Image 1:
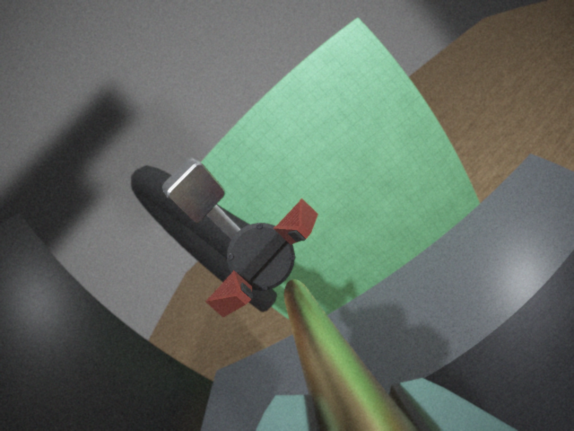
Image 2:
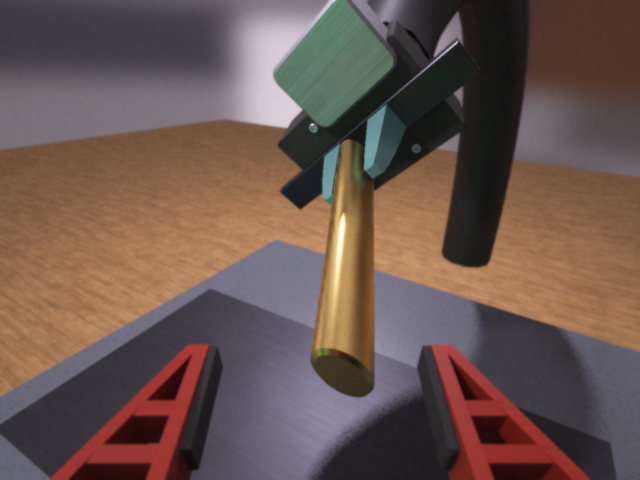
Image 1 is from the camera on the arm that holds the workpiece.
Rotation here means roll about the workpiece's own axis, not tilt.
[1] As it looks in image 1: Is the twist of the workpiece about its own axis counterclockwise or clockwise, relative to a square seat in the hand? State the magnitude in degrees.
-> Counterclockwise, 17°
